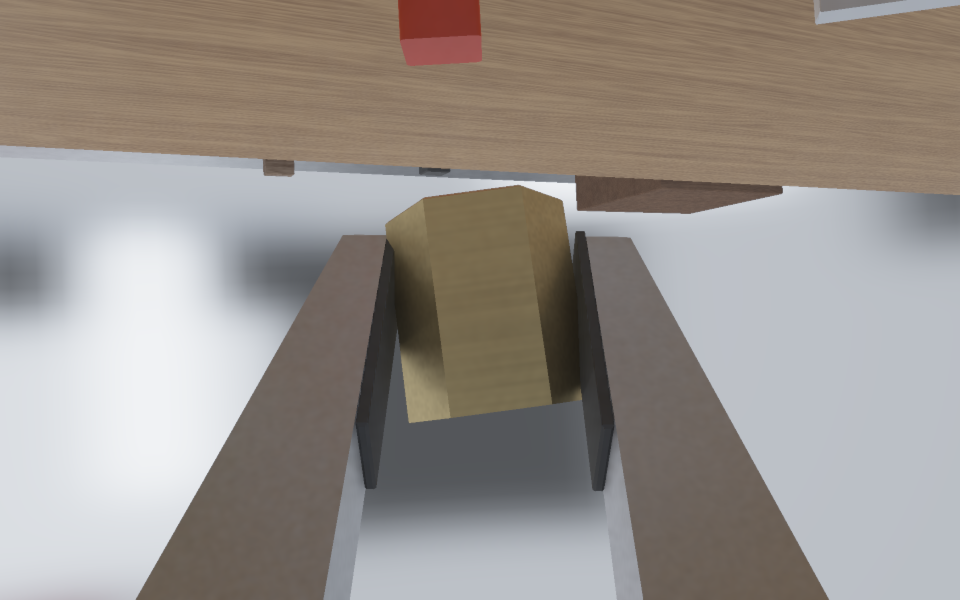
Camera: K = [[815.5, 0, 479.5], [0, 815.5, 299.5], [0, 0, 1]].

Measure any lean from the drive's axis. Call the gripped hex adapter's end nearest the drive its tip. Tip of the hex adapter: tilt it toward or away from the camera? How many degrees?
Toward, 5°
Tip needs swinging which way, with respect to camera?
Toward the camera.
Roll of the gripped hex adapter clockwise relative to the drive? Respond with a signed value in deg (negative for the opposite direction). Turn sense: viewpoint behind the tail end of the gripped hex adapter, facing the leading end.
0
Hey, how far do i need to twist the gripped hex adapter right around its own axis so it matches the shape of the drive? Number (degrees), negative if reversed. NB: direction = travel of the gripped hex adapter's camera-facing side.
0
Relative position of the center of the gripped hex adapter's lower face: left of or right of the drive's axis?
Right
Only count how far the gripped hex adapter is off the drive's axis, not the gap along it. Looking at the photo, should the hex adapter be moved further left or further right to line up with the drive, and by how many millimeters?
Further left, 2.7 mm
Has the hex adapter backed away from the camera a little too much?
Yes
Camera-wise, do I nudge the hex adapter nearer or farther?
nearer
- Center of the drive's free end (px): (442, 51)
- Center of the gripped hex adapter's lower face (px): (473, 210)
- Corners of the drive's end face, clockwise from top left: (399, 39), (481, 34), (482, 61), (407, 66)
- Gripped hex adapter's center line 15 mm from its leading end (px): (490, 331)
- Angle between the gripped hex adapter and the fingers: 43°
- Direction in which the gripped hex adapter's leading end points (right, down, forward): [-0.13, -0.98, 0.13]
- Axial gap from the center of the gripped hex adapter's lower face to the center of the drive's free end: 19.3 mm
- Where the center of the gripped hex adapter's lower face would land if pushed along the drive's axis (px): (465, 54)
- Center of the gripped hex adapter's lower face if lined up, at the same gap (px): (450, 209)
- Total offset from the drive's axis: 3.1 mm
